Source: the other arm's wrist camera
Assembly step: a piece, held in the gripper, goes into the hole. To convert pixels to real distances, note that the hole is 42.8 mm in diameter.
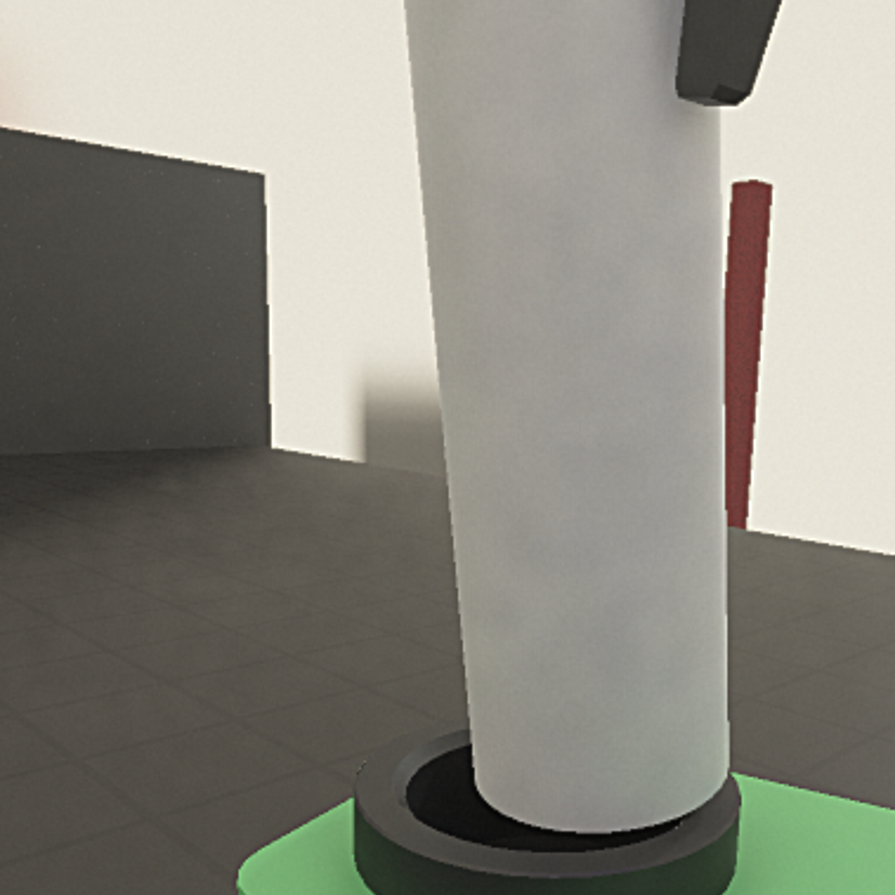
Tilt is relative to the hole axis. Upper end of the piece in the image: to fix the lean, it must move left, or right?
right

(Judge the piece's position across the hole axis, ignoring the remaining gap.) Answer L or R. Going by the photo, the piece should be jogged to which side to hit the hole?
L

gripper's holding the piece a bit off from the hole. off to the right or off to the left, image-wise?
to the right

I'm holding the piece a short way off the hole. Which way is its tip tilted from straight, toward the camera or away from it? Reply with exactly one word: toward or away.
away

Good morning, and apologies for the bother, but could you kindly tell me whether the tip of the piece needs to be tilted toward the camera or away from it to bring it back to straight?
Toward
